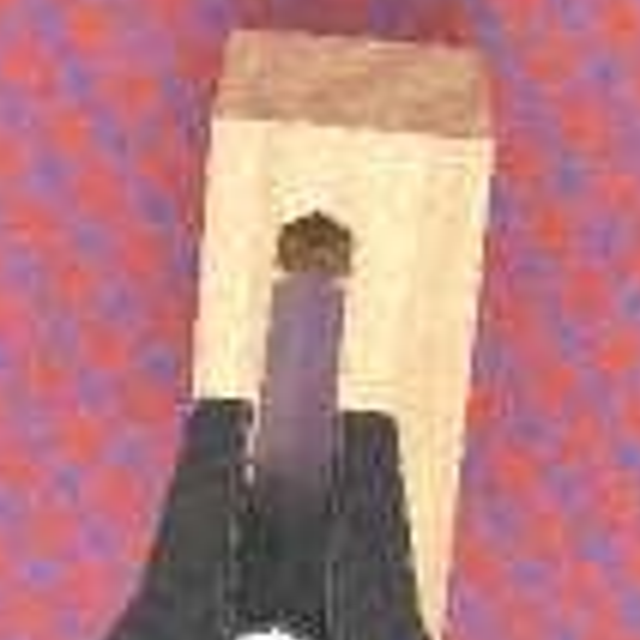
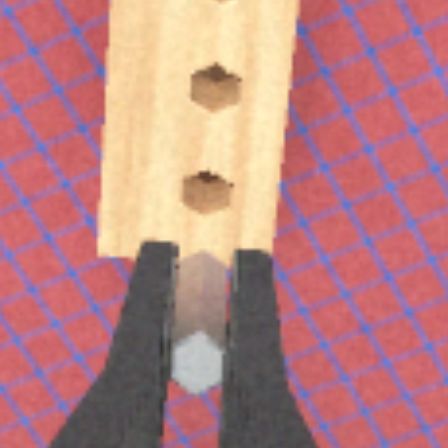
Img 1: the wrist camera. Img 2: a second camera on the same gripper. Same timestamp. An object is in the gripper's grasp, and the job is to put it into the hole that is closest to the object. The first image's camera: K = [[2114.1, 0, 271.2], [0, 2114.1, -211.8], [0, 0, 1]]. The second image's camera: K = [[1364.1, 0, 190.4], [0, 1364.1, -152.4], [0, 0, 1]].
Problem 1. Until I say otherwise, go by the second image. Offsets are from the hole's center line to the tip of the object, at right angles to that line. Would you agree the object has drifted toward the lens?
No

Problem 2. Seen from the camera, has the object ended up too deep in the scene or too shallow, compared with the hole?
Too deep

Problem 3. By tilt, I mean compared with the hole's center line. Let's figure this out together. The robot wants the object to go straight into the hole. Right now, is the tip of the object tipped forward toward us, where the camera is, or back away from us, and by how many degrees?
Back away from us, 21.6 degrees.
